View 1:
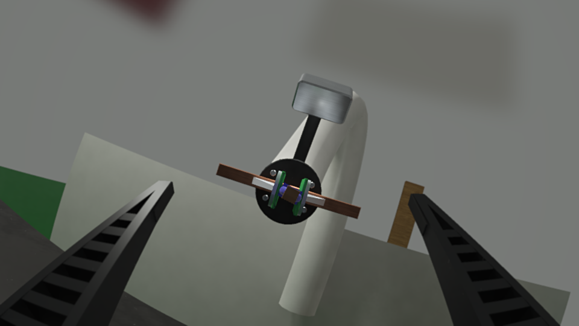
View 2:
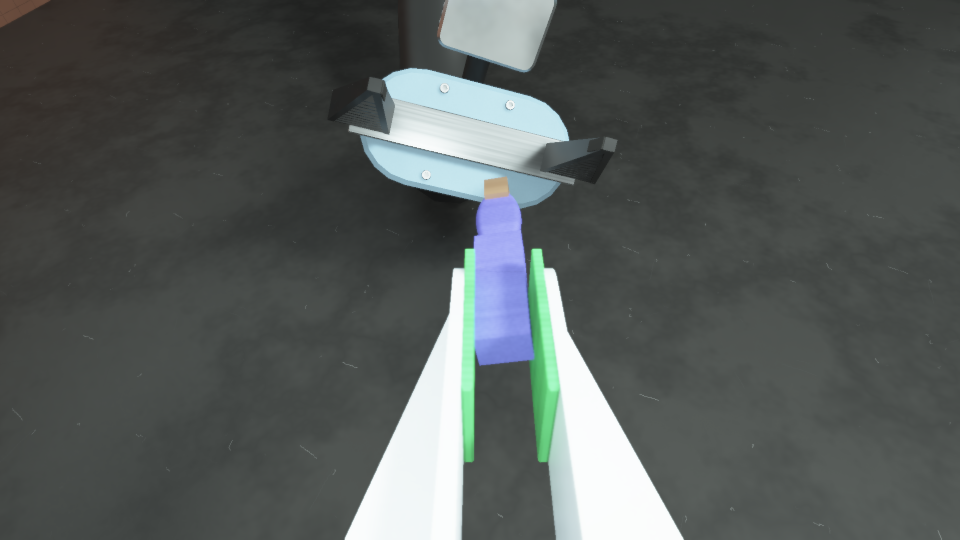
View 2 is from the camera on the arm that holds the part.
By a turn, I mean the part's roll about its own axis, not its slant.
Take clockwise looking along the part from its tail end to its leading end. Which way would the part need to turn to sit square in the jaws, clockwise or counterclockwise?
Clockwise

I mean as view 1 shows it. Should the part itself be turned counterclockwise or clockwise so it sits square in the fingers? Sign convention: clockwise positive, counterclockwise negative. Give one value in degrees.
-10

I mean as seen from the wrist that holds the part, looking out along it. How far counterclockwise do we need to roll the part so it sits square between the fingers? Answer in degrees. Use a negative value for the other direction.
-10

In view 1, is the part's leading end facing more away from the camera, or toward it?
Toward
